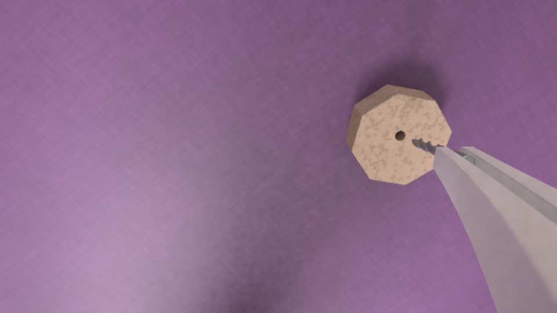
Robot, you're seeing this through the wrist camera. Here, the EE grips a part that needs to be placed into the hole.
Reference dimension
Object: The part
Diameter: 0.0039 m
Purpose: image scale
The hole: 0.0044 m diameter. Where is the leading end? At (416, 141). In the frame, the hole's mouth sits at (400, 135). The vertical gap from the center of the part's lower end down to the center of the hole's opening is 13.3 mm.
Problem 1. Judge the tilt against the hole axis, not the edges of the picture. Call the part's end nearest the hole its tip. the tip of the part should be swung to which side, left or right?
left
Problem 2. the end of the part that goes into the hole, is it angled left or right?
right
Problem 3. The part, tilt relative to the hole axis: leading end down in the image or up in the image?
Down
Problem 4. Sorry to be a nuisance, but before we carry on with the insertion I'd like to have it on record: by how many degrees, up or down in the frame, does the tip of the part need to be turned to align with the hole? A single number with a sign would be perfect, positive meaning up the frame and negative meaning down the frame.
+15°
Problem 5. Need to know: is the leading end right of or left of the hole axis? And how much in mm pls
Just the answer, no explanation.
Right, 2 mm
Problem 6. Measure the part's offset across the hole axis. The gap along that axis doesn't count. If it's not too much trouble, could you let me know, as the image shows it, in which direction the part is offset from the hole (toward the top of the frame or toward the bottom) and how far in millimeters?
Toward the top of the frame, 3 mm
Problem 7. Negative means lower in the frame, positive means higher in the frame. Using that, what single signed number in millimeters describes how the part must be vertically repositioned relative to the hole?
-3 mm
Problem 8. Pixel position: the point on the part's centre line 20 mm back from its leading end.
(432, 148)
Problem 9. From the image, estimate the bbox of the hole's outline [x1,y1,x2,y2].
[395, 130, 405, 140]
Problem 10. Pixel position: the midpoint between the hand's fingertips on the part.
(451, 155)
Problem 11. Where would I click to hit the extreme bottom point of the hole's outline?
(399, 140)
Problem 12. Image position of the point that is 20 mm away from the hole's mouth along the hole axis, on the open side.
(416, 155)
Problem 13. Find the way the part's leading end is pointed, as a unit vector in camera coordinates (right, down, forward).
[0.07, -0.15, 0.99]
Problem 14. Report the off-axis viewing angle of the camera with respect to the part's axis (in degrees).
16°
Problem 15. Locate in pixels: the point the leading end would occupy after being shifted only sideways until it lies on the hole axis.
(410, 148)
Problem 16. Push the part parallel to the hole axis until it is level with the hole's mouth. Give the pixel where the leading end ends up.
(405, 129)
